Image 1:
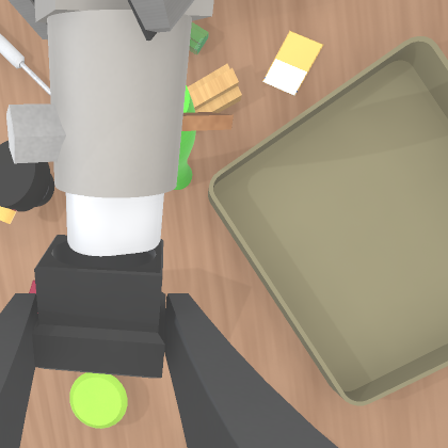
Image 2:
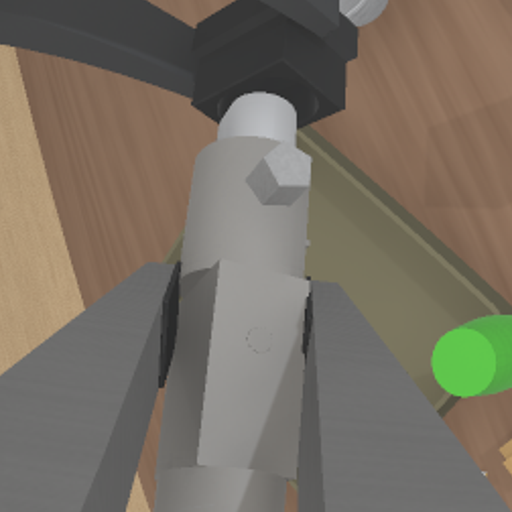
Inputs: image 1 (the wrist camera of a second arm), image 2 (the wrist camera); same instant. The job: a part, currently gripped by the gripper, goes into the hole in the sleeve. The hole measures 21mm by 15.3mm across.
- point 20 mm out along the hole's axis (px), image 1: [103, 145]
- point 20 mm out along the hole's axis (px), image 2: [256, 196]
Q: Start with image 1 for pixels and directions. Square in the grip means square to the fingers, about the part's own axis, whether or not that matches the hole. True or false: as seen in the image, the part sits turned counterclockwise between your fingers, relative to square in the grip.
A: False
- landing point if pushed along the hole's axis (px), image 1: [114, 252]
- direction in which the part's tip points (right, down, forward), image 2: [0.09, -0.90, 0.43]
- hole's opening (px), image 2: [266, 108]
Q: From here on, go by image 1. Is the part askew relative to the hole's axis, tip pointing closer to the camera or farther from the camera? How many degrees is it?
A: closer, 1°
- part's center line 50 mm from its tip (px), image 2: [231, 370]
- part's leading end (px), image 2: [257, 119]
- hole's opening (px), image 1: [103, 251]
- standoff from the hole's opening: 2 mm
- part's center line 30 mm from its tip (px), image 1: [118, 67]
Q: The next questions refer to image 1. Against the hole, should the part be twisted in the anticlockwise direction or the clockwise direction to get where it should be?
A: clockwise
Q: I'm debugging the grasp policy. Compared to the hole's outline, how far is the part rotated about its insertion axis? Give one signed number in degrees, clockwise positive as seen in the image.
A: -25°
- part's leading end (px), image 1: [114, 243]
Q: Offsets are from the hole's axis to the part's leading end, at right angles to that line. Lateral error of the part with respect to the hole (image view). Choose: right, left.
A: Right
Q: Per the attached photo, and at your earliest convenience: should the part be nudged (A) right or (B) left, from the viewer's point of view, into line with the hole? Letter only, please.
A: B
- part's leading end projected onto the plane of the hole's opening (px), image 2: [258, 111]
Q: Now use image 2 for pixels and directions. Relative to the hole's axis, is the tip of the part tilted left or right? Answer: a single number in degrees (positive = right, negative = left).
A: -1
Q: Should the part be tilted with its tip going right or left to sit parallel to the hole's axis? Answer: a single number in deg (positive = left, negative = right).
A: -1
